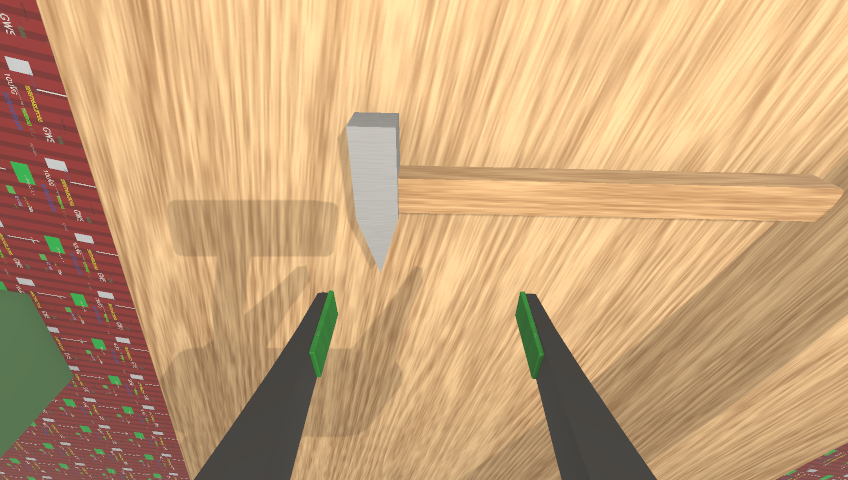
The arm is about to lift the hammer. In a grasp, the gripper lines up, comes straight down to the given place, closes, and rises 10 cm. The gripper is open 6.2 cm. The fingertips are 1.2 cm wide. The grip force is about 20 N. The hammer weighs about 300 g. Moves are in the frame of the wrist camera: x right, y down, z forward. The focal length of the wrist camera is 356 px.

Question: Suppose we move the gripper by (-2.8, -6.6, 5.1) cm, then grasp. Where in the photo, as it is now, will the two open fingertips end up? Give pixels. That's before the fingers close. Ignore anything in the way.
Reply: (305, 148) and (432, 148)

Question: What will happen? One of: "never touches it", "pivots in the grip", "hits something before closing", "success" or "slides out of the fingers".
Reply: success

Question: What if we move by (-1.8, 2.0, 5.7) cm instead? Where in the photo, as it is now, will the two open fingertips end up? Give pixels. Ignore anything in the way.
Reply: (328, 322) and (451, 323)

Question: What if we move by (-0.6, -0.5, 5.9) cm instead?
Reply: (352, 271) and (475, 271)
